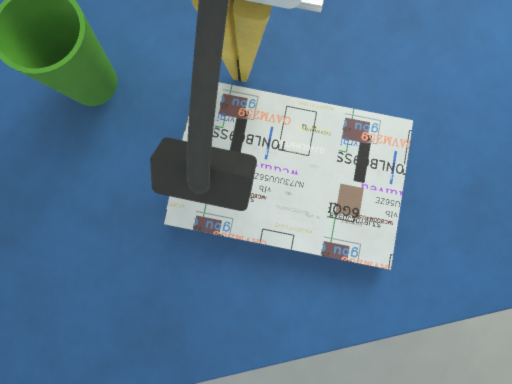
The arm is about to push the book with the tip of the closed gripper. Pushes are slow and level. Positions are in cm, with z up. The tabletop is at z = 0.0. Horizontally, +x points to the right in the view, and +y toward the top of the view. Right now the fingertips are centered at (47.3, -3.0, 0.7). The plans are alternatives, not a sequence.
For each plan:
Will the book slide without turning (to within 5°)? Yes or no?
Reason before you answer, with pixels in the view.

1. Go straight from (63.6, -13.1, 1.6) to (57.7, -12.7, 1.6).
Center of mass: (289, 173)
Path: (428, 182) to (360, 176)
The line of the push goes through the center of mass.
That leaves almost no lever to turn it.
Answer: Yes

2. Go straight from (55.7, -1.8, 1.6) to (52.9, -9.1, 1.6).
Center of mass: (289, 173)
Path: (333, 58) to (305, 136)
Looking along the push, its line passes 0.1 cm left of the center of mass.
That leaves almost no lever to turn it.
Answer: Yes

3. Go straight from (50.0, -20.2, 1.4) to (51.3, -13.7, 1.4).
Center of mass: (289, 173)
Path: (272, 265) to (286, 189)
The line of the push goes through the center of mass.
That leaves almost no lever to turn it.
Answer: Yes

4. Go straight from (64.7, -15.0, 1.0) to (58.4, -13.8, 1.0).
Center of mass: (289, 173)
Path: (439, 204) to (366, 190)
Looking along the push, its line passes 0.2 cm left of the center of mass.
That leaves almost no lever to turn it.
Answer: Yes

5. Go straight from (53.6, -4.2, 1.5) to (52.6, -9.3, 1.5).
Center of mass: (289, 173)
Path: (311, 83) to (300, 139)
Looking along the push, its line passes 0.4 cm left of the center of mass.
That leaves almost no lever to turn it.
Answer: Yes

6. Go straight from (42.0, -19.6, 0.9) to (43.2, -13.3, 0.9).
Center of mass: (289, 173)
Path: (178, 257) to (194, 184)
Looking along the push, its line passes 8.0 cm left of the center of mass.
Pushing on the left turns it clockwise.
Answer: No
